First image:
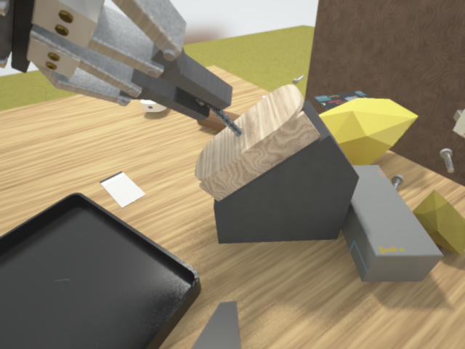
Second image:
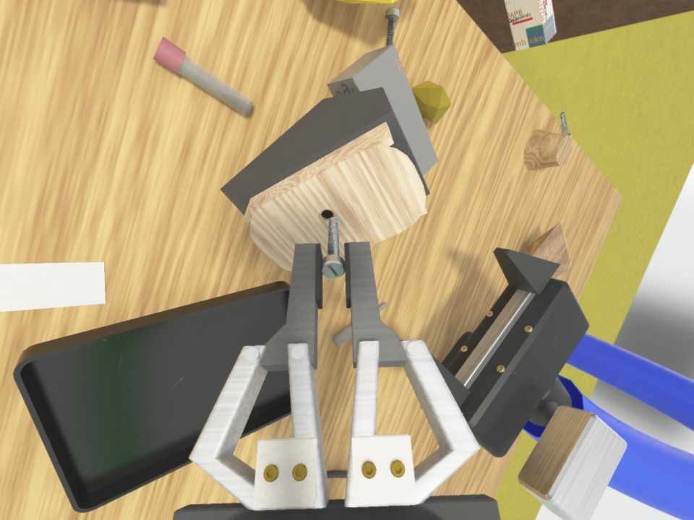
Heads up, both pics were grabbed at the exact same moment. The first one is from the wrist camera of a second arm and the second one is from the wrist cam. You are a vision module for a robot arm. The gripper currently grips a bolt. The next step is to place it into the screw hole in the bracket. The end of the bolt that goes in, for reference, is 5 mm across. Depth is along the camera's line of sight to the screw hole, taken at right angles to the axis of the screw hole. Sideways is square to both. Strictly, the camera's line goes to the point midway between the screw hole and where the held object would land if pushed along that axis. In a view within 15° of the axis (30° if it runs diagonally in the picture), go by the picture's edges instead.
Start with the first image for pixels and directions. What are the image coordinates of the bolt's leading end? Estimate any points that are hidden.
(239, 133)

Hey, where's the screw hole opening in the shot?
(238, 132)

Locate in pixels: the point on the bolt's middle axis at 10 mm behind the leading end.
(229, 123)

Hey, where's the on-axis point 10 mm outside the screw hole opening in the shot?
(227, 121)

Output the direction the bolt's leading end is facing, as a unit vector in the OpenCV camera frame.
[0.65, 0.59, 0.48]

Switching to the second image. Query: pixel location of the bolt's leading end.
(333, 221)

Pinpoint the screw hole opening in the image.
(327, 216)

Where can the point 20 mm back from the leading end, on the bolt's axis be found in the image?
(333, 248)

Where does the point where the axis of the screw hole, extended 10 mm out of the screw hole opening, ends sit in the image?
(326, 229)

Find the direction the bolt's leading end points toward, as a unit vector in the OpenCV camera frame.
[-0.02, -0.65, 0.76]

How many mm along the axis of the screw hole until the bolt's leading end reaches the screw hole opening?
0.2 mm

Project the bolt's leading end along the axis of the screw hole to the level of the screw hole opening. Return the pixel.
(333, 220)

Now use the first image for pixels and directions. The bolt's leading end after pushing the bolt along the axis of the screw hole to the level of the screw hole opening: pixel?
(240, 134)

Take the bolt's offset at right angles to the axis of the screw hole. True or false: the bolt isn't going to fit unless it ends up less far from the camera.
False

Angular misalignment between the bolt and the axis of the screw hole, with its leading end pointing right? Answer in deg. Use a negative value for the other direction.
0
